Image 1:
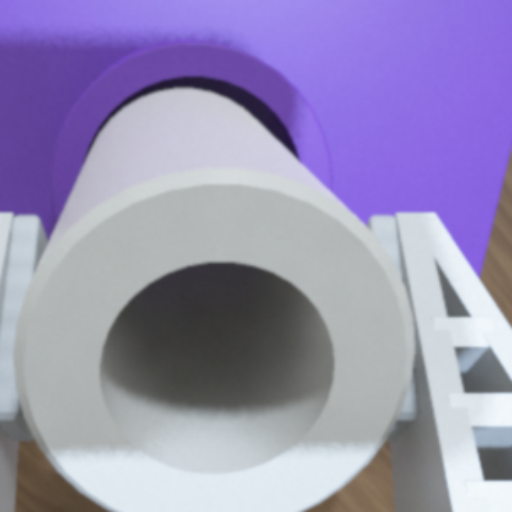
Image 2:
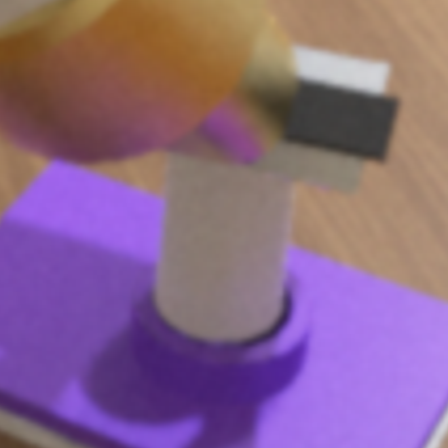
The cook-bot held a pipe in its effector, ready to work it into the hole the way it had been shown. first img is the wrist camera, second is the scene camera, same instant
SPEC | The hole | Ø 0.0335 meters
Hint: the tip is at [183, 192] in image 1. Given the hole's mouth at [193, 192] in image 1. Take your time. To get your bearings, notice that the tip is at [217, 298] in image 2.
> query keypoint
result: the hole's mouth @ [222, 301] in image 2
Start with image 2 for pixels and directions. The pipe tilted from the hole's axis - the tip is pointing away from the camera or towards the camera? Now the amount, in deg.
Away, 0.2 degrees
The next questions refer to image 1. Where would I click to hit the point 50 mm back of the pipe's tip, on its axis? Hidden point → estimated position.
[206, 314]
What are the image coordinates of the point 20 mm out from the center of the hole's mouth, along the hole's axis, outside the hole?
[201, 226]
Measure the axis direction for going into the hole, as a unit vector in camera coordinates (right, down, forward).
[-0.07, -0.37, 0.93]
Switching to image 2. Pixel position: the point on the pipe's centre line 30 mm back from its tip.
[228, 198]
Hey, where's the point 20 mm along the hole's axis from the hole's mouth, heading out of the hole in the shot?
[230, 235]
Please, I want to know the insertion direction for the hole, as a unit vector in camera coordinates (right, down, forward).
[-0.03, 0.83, 0.55]
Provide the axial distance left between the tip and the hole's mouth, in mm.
0 mm
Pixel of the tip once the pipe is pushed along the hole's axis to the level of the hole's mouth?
[217, 299]
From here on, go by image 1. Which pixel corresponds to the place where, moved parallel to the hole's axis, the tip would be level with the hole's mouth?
[183, 192]
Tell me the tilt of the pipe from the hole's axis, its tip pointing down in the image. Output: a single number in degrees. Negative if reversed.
-0.2
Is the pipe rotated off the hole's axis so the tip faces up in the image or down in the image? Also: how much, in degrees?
Up, 0.2 degrees
